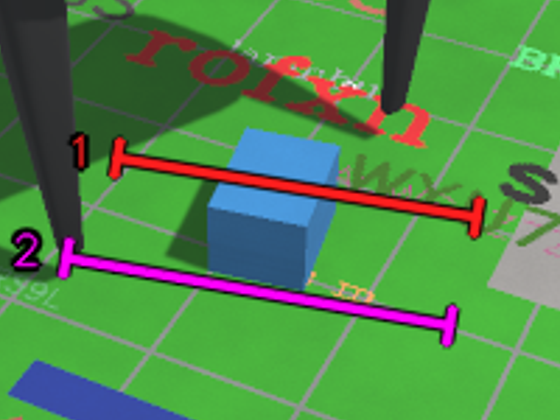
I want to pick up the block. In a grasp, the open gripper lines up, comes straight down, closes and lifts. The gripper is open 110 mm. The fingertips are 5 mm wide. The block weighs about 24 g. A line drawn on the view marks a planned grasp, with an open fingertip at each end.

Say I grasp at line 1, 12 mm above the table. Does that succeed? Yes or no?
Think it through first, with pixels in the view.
Open fingertips: (117, 158) and (476, 217)
Way in: clear.
The fingers overlap it by 13 mm from their tips.
Width at the pads: 28 mm
Once gripped, the pads press on it about 5° from head-on.
Weight: about 24 g
Center of mass: (274, 208), 11 mm horizontally from the middle of where it's gripped
The pads can hold that.
Answer: Yes
